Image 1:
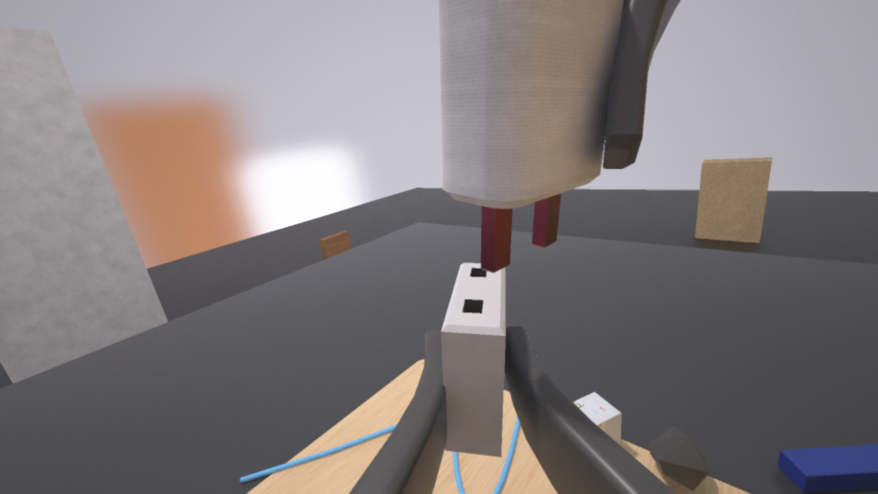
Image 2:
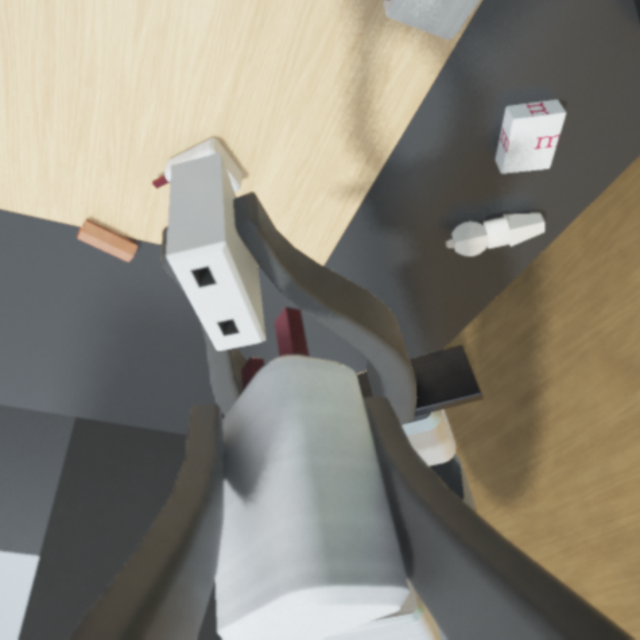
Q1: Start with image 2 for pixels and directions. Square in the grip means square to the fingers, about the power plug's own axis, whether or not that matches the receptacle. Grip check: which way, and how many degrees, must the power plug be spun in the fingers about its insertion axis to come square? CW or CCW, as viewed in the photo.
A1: CCW 23°
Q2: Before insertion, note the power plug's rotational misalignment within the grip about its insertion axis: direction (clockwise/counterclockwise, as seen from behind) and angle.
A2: Clockwise, 23°
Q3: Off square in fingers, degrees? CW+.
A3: +23°
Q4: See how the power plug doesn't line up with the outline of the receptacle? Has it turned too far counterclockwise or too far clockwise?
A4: clockwise
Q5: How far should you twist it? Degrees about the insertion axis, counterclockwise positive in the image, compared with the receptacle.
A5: +37
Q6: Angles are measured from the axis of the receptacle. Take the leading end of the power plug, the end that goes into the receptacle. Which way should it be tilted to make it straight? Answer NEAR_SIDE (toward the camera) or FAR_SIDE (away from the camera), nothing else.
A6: FAR_SIDE
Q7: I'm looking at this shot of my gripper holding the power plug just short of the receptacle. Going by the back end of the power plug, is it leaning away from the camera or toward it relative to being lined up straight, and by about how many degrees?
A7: Away from the camera, 2°
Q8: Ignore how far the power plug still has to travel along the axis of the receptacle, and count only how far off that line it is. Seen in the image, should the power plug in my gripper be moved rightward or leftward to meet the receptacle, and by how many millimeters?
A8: Leftward, 12.7 mm
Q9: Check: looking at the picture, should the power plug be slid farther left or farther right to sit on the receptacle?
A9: Farther left
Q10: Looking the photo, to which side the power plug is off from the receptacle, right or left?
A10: Right
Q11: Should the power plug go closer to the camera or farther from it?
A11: Closer
